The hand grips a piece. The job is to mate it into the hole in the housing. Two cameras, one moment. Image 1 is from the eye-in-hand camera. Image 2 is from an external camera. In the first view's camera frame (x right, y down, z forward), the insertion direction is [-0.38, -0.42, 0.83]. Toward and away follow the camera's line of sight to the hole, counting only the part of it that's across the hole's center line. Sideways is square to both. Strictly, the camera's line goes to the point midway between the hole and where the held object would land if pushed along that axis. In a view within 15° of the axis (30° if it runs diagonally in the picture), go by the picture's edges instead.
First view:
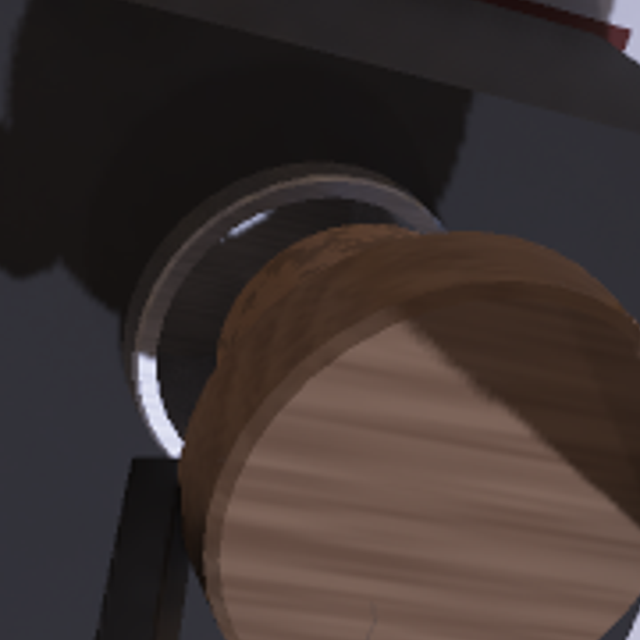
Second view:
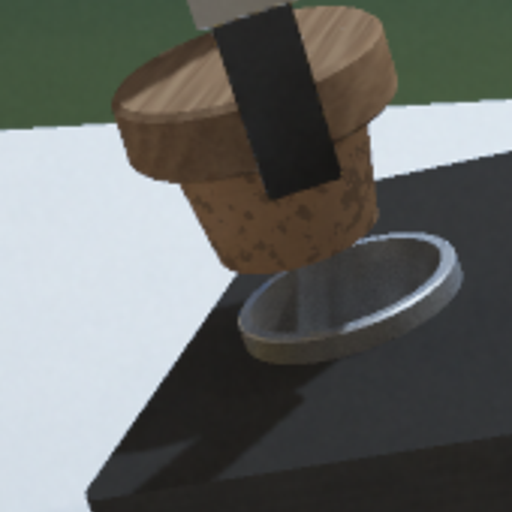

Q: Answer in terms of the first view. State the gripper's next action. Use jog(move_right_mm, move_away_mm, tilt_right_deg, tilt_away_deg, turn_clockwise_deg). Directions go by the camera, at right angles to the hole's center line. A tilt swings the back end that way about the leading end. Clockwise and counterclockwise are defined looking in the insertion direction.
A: jog(-2.7, 3.4, 4, 0, 0)
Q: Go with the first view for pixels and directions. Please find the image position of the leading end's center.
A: (349, 347)
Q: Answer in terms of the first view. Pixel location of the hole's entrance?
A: (308, 344)
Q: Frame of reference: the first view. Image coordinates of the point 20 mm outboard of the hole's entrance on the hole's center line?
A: (388, 445)
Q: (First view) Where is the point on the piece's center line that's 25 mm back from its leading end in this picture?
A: (445, 496)
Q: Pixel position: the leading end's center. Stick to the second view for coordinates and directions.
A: (298, 233)
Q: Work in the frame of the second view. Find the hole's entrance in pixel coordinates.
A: (345, 283)
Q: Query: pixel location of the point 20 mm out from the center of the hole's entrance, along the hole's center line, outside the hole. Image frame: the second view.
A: (304, 160)
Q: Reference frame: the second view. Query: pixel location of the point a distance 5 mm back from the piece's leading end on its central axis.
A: (288, 203)
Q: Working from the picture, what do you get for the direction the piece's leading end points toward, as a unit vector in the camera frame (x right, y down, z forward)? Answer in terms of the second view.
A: [0.28, 0.95, 0.17]
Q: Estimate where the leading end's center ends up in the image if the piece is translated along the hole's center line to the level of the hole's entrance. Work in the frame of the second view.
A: (317, 291)
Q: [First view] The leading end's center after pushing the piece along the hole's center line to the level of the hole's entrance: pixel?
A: (312, 302)
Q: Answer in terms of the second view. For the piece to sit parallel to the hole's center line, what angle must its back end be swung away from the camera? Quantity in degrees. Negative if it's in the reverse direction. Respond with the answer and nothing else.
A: 3
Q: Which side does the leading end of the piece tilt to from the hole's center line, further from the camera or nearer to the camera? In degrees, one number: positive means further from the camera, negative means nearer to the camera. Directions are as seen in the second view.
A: 3
